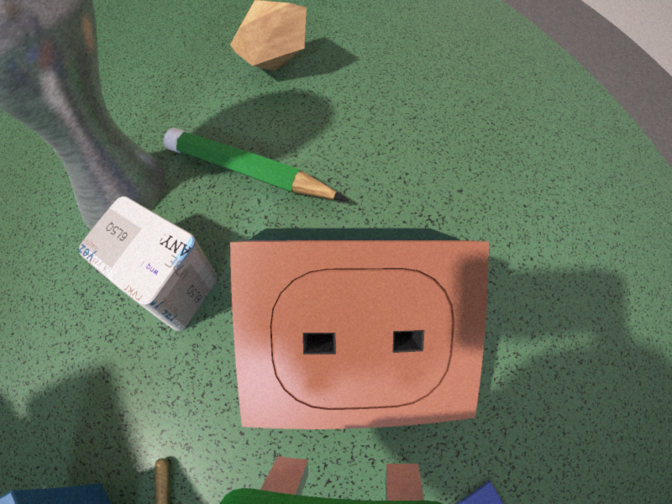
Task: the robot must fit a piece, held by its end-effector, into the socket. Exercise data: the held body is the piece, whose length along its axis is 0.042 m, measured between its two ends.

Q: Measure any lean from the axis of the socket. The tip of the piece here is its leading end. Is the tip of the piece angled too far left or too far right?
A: Too far right
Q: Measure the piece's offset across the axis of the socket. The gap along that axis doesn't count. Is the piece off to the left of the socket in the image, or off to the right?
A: It's off to the left.
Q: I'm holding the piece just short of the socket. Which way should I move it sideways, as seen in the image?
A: Right.
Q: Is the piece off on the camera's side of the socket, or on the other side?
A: the other side
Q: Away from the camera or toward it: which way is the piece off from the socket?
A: away
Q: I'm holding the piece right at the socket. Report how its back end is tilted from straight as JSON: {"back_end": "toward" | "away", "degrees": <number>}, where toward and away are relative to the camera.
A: {"back_end": "toward", "degrees": 5}
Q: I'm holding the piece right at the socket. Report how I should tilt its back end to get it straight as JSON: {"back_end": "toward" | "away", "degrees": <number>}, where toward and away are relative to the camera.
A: {"back_end": "away", "degrees": 5}
